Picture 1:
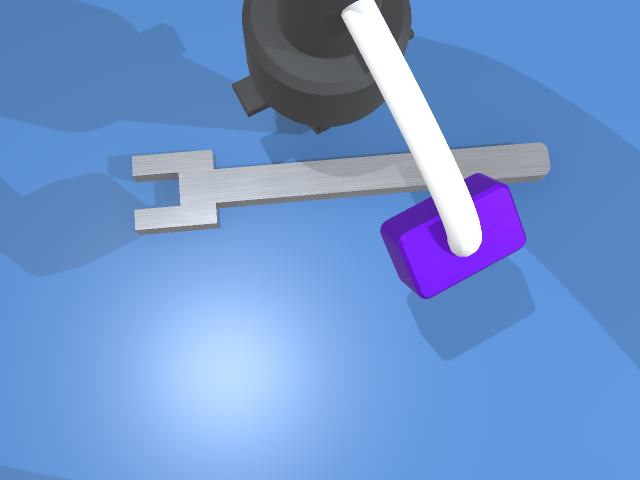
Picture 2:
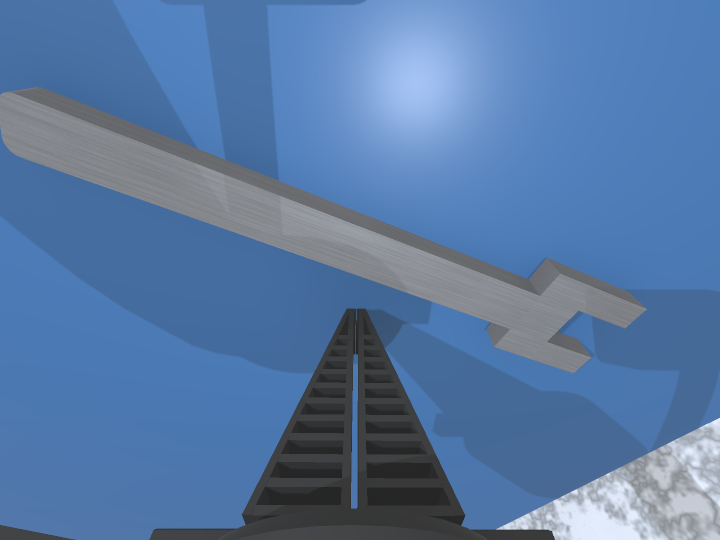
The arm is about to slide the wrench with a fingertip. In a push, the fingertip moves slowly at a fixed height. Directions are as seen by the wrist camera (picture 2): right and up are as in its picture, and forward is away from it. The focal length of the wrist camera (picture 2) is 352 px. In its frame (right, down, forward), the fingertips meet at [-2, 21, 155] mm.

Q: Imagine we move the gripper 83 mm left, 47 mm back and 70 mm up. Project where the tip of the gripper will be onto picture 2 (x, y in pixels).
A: [83, 109]

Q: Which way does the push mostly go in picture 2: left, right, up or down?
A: left

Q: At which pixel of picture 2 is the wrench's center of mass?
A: [389, 256]

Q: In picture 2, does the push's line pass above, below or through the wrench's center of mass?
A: Below it

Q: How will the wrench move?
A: It slides, and turns clockwise by about 10° (seen from above).
